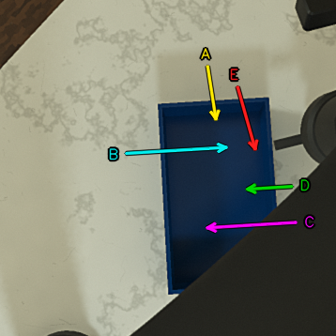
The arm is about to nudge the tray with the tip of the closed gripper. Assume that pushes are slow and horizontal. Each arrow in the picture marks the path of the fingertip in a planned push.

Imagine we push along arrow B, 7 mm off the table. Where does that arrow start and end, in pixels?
From [126, 153] to [225, 147]

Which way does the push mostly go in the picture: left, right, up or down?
right

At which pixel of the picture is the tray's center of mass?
[218, 195]

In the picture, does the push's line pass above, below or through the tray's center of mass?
Above it

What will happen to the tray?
It slides, and turns clockwise by about 40° (seen from above).
